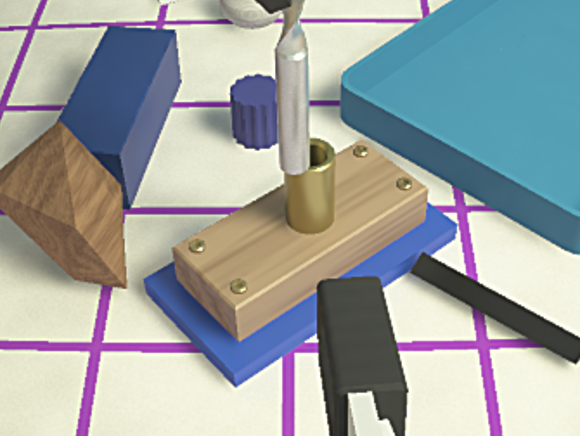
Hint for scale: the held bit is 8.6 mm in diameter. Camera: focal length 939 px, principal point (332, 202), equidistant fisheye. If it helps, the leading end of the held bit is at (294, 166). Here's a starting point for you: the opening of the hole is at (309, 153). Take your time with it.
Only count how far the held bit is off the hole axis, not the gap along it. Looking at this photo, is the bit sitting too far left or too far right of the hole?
It's sitting too far left.
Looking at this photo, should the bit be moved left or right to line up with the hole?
It should be moved right.
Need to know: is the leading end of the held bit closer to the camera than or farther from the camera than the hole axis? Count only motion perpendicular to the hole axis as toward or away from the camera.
closer
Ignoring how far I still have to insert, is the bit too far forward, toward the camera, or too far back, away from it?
It's too far forward.
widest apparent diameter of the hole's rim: 35 px
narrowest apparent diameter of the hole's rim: 23 px
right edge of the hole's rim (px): (326, 153)
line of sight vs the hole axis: 48.7°
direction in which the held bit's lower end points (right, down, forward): [-0.01, 0.71, 0.70]
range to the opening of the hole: 26.7 cm
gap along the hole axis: 0.0002 m
